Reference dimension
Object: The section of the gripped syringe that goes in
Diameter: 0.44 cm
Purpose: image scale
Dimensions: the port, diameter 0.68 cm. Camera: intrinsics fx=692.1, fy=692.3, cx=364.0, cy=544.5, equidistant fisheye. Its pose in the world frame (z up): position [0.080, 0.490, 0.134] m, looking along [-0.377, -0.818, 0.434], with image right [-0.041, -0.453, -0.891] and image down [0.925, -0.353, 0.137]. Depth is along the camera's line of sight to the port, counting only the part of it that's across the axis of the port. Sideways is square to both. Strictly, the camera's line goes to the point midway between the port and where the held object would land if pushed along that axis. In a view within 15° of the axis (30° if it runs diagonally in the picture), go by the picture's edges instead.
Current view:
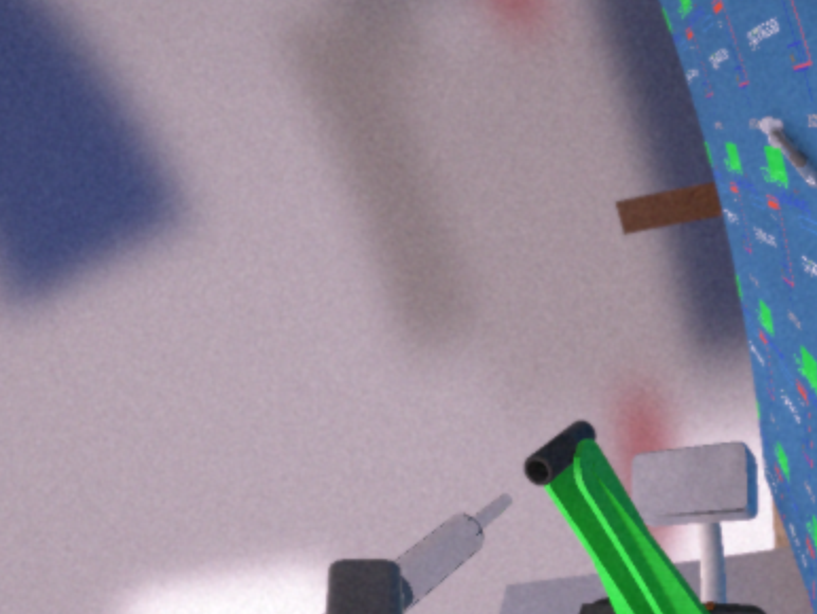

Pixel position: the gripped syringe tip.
(506, 499)

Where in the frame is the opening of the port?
(537, 471)

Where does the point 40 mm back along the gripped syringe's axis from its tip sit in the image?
(419, 570)

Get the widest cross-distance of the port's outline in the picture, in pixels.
23 px

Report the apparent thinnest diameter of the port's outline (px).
19 px

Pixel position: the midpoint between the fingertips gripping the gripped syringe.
(364, 602)

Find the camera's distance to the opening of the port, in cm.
20.2 cm

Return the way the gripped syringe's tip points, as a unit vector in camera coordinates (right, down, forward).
[0.64, -0.45, 0.63]

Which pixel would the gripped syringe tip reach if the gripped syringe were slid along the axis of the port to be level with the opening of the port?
(542, 470)

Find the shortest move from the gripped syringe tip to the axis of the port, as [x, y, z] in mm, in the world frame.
[-0.3, -0.5, 1.5]

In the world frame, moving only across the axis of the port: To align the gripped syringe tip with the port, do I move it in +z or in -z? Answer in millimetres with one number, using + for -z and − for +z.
-1.5

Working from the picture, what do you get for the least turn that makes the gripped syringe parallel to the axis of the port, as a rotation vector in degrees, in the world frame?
[0, 0, 0]

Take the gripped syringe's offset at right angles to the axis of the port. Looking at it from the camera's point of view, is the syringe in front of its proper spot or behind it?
front
